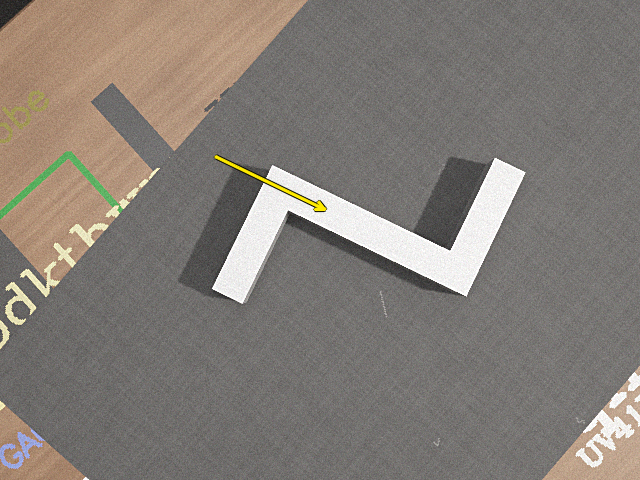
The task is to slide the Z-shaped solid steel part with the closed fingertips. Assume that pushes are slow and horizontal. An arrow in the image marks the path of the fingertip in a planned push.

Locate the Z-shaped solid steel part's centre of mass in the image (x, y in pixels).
[367, 231]
